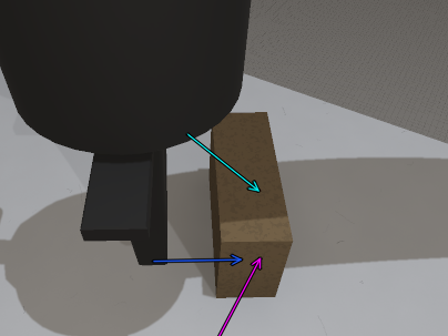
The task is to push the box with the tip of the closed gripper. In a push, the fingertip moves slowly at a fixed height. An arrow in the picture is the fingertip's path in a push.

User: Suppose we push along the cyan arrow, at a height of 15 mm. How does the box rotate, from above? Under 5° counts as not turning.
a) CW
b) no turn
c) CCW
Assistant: a
